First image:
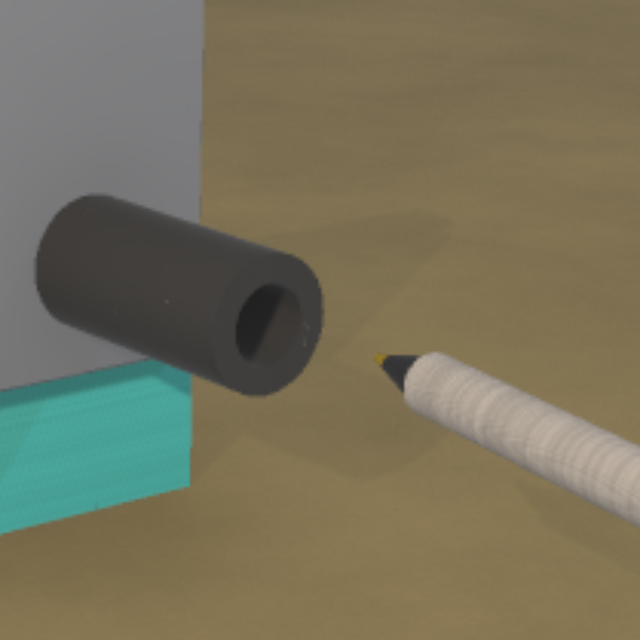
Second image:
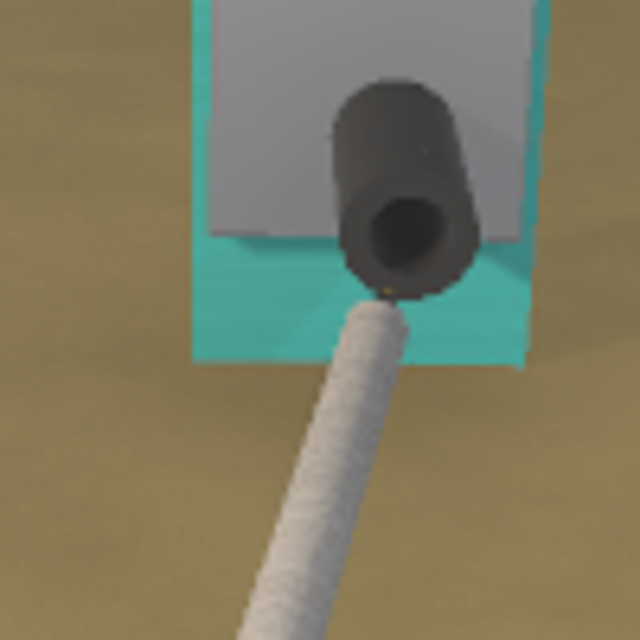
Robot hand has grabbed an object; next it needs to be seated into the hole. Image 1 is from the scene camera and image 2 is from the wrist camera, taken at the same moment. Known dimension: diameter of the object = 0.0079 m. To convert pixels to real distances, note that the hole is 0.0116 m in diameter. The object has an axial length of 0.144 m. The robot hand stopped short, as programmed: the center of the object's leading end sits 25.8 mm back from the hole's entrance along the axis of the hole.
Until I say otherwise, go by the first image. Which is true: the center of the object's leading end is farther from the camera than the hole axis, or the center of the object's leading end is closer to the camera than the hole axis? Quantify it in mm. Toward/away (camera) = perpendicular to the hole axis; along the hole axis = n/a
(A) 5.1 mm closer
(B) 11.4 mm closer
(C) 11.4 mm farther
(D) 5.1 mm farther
A
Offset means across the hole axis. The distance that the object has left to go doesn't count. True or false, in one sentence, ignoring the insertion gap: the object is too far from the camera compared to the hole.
False, it is not too far from the camera.
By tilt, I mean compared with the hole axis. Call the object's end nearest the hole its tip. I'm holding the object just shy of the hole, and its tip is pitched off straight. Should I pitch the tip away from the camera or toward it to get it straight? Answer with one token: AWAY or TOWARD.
TOWARD
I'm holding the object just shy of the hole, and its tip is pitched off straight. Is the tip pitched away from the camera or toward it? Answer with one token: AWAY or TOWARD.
AWAY
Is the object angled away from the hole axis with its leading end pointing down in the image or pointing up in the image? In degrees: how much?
Up, 3.9 degrees
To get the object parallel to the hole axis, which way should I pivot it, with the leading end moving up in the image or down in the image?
Down
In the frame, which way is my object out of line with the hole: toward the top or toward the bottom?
top
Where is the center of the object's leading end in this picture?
[376, 357]
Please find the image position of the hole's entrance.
[268, 325]
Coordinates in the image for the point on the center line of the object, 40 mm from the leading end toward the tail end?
[568, 451]
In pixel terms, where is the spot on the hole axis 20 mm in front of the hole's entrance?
[369, 361]
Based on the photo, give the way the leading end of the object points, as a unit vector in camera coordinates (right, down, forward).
[-0.49, -0.35, 0.80]
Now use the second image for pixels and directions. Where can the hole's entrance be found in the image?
[409, 235]
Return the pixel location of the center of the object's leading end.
[388, 290]
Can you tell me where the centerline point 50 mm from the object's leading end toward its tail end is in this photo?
[333, 469]
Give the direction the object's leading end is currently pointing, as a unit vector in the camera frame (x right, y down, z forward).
[0.18, -0.50, 0.84]
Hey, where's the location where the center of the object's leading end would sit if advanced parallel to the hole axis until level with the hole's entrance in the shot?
[379, 216]
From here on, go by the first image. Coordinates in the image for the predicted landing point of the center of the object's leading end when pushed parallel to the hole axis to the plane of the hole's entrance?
[244, 310]
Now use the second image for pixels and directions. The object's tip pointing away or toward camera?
away
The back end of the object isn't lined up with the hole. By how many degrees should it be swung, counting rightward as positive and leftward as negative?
+9.6°
